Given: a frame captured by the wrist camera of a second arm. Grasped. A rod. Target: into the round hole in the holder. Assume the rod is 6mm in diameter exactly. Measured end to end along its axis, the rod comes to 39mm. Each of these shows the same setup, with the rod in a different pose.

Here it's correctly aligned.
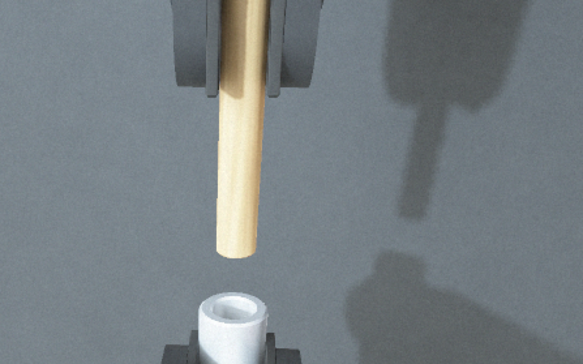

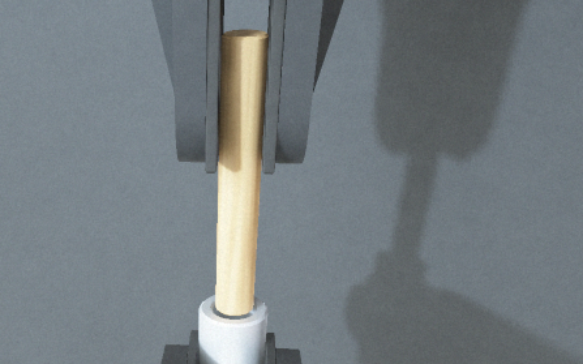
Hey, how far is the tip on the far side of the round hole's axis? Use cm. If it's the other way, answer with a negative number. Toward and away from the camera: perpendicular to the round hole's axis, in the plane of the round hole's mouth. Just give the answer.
-0.02
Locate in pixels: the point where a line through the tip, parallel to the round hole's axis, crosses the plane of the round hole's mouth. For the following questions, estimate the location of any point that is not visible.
(234, 308)
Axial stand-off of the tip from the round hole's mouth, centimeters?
0.02 cm

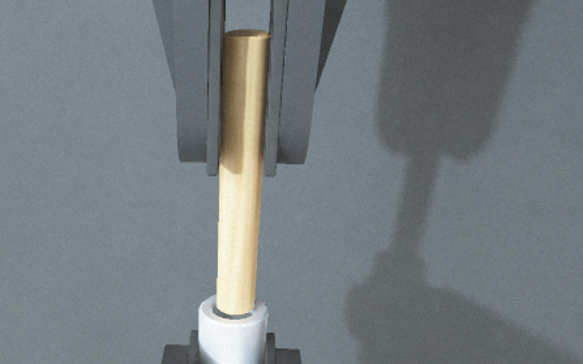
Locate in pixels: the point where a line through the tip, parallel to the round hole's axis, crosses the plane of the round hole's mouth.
(235, 307)
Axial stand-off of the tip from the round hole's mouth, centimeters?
0.02 cm
